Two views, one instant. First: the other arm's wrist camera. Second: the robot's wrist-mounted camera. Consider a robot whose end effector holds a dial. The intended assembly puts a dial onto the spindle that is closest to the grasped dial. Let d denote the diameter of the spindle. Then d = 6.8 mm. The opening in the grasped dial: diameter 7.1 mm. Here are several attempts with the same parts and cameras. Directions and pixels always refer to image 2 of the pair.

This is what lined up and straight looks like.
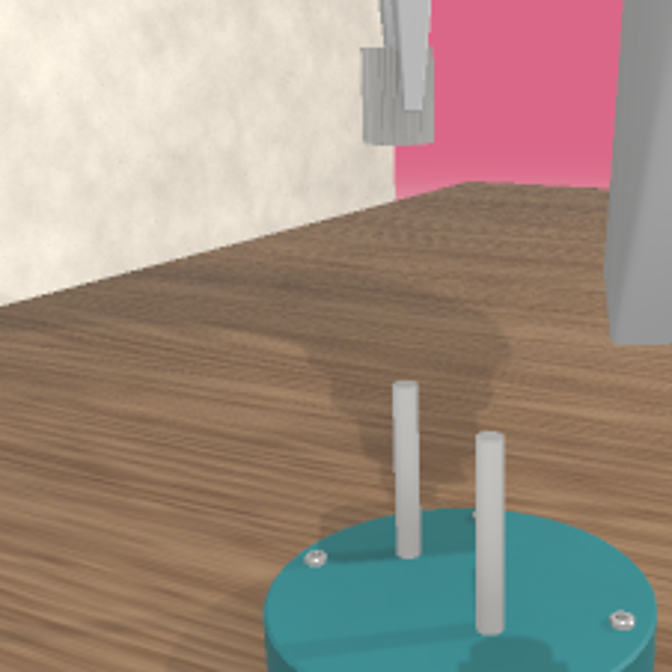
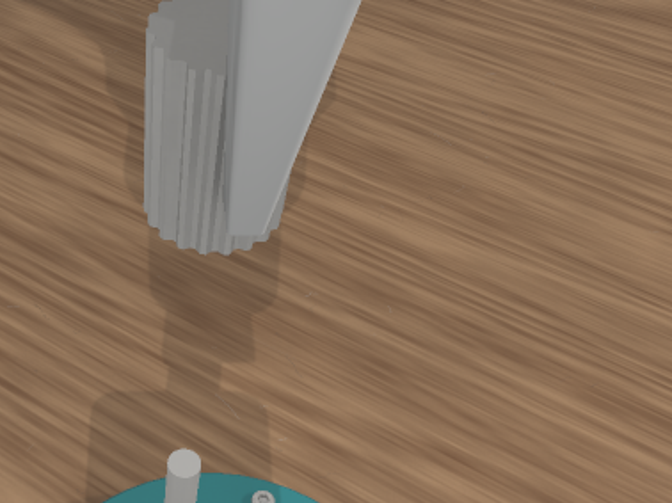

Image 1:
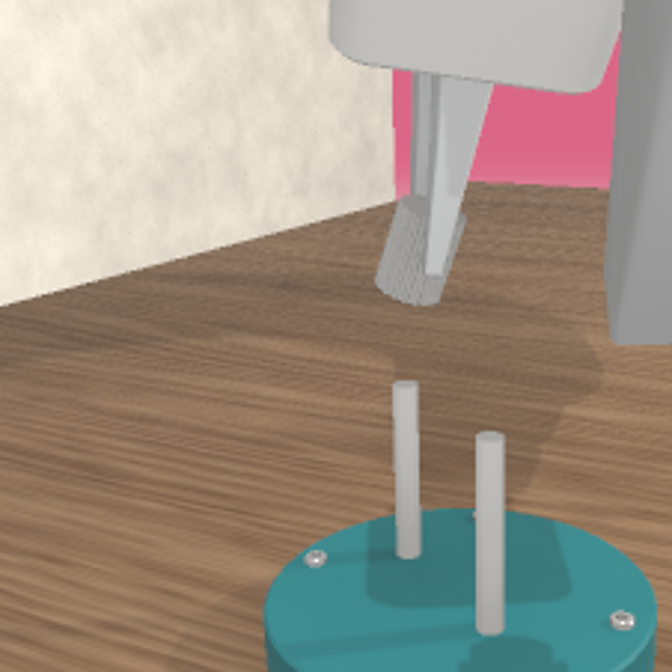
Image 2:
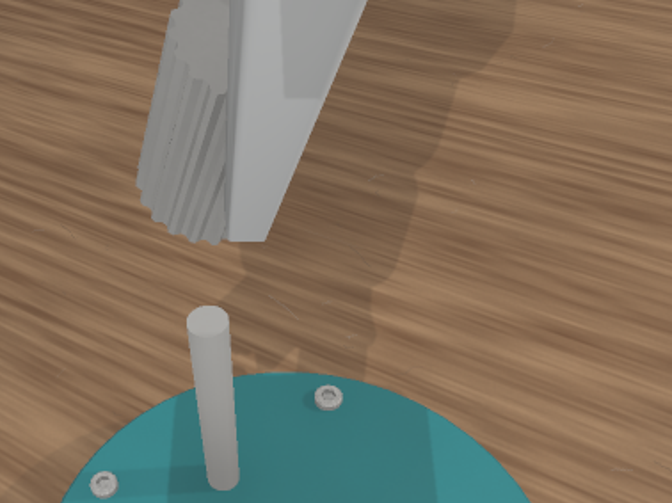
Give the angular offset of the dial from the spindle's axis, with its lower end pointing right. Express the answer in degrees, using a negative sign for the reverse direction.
-16

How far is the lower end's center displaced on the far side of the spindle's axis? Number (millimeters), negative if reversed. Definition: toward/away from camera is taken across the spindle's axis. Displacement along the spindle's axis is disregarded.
0

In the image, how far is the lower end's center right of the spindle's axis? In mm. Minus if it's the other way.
1

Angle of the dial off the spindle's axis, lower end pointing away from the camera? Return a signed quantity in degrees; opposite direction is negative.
13
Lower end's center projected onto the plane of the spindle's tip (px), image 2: [215, 320]

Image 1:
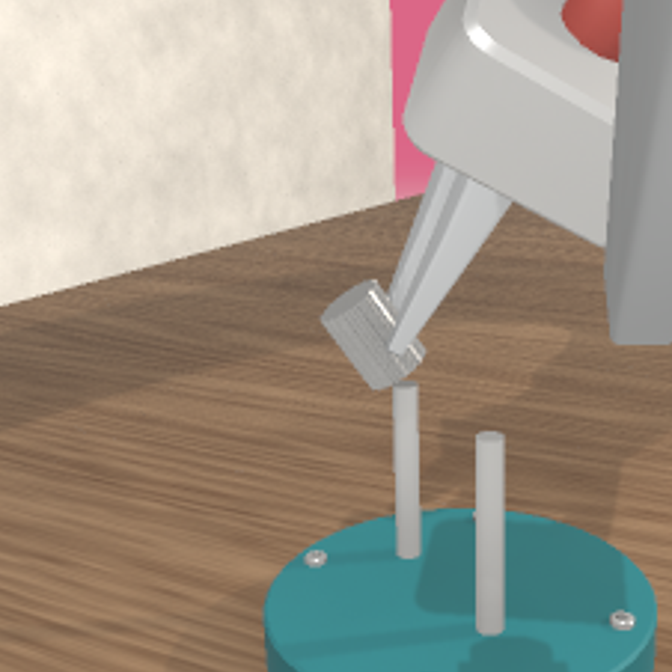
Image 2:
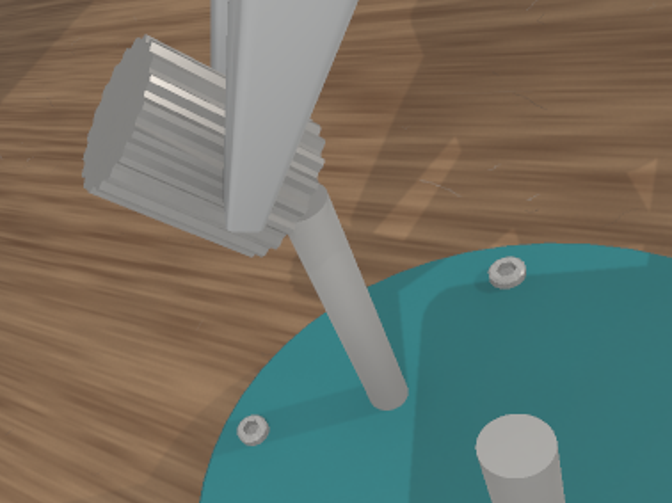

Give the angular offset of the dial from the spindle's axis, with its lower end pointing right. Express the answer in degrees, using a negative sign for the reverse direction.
33

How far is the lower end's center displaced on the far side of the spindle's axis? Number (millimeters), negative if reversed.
-1

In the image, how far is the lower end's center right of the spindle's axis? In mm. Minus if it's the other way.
-2
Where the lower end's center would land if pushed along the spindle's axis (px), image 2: [290, 216]
